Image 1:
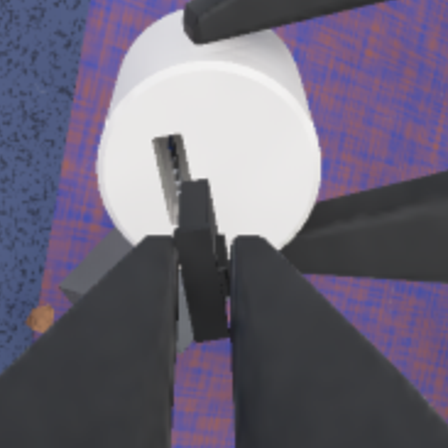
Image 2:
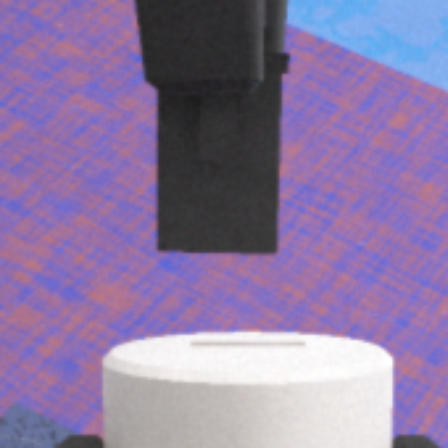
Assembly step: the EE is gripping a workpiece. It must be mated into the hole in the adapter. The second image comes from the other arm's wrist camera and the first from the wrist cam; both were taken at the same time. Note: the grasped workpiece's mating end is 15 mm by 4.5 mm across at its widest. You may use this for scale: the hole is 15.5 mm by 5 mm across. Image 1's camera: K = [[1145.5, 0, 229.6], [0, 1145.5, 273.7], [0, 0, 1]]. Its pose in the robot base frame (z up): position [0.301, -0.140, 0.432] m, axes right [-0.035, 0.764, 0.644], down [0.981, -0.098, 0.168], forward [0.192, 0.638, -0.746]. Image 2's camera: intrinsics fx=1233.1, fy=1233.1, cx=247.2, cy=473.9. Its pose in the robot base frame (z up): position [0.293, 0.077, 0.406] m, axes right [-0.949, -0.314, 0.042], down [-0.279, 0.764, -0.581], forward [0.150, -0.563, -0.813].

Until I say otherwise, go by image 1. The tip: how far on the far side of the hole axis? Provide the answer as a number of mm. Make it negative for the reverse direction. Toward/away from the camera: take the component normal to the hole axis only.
+2.7

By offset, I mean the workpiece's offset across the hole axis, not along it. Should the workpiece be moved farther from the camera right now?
No
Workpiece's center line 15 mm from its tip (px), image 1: (202, 262)
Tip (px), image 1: (202, 224)

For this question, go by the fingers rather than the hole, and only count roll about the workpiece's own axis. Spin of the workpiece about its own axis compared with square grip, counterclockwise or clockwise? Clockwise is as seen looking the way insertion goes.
Counterclockwise
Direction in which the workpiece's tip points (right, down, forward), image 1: [-0.02, -0.40, 0.92]
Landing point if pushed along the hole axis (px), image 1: (202, 196)
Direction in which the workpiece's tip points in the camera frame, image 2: [-0.02, 0.97, 0.25]
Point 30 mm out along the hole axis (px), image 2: (246, 104)
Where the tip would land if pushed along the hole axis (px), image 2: (218, 347)
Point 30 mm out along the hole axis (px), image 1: (170, 254)
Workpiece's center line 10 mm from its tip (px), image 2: (219, 170)
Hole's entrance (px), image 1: (176, 180)
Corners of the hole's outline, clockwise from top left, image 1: (151, 138), (181, 132), (200, 220), (170, 226)

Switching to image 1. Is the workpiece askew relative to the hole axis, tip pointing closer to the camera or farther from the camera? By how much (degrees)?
1° farther
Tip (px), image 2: (217, 251)
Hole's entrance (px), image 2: (246, 343)

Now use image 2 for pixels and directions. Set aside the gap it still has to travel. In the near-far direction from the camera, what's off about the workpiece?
It's too near the camera.

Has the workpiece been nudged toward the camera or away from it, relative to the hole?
Toward it
